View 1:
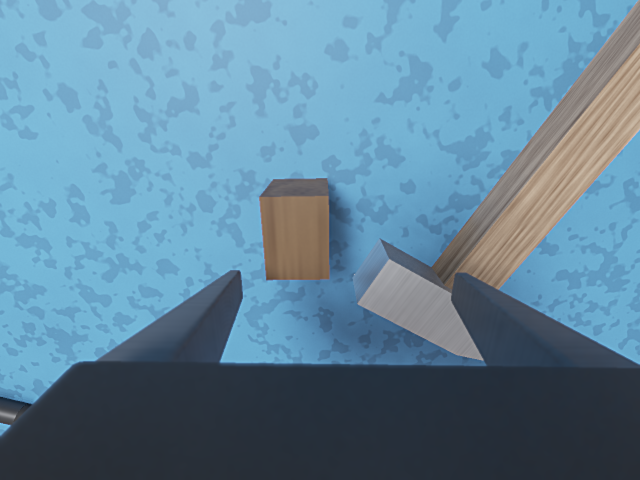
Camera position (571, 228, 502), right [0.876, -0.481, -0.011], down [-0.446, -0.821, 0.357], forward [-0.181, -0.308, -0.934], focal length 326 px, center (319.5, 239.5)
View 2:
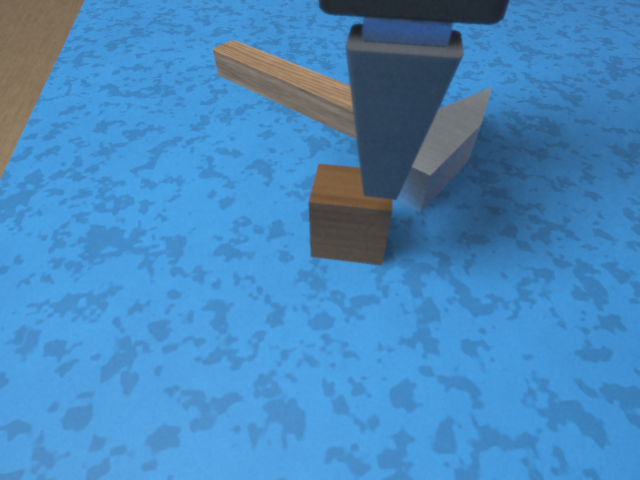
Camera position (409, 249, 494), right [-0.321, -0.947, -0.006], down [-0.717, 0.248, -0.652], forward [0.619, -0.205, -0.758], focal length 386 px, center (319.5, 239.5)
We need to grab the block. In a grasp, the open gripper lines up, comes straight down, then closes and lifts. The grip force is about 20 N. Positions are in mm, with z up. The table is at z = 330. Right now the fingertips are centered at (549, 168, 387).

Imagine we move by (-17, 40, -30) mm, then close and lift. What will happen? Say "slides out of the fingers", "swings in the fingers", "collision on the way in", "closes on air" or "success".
success
